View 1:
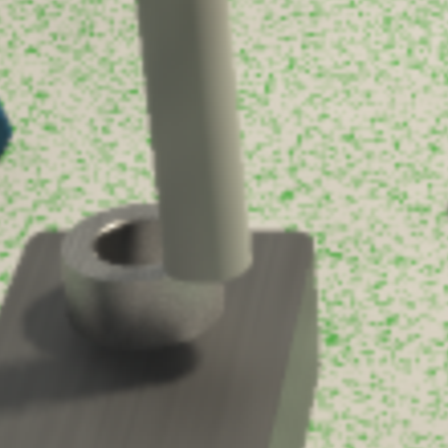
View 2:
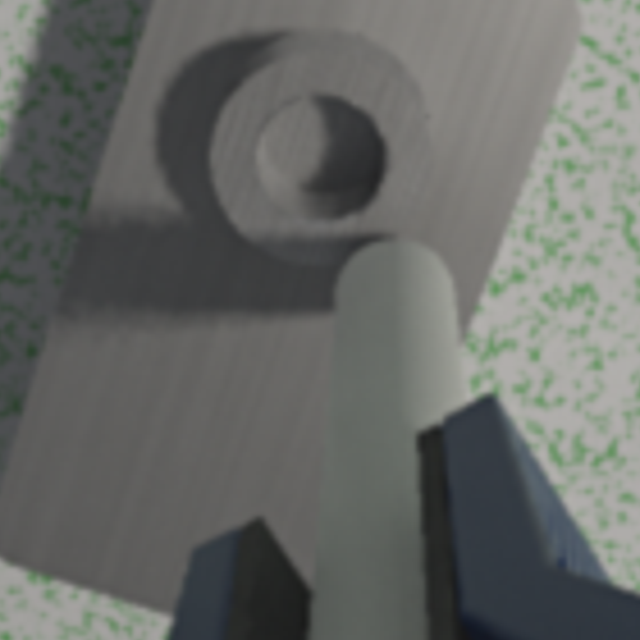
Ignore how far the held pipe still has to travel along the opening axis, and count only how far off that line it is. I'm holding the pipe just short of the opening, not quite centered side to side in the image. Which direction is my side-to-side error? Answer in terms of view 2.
Rightward.

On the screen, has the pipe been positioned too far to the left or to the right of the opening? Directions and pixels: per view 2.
It has been positioned too far to the right.

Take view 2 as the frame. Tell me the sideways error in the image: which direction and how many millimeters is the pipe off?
Right, 7 mm

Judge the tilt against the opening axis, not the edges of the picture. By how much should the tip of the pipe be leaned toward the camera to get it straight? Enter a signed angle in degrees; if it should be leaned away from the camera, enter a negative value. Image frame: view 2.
3°

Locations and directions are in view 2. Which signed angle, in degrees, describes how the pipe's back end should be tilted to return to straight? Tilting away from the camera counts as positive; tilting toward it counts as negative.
+3°

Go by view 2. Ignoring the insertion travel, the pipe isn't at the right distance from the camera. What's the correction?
Bring it closer to the camera.

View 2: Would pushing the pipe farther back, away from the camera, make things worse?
Yes

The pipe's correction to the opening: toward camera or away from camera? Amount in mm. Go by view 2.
Toward camera, 13 mm.
